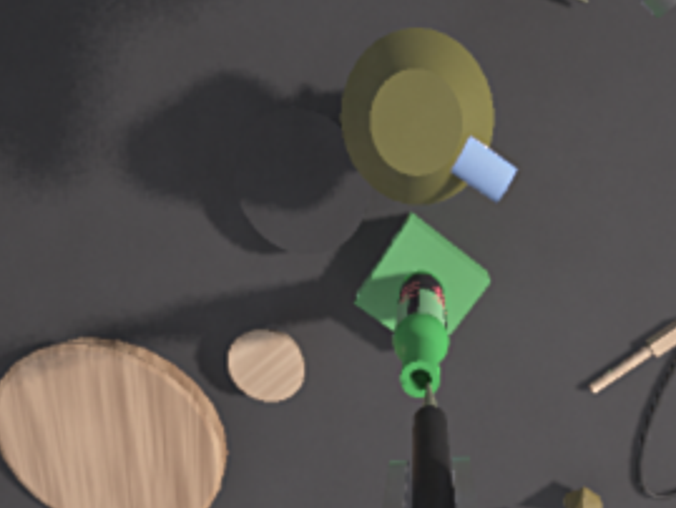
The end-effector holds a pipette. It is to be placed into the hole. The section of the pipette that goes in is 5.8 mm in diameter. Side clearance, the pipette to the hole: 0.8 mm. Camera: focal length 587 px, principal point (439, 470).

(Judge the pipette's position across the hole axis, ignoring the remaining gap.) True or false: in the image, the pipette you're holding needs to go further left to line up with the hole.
True
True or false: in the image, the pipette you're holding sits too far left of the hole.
False
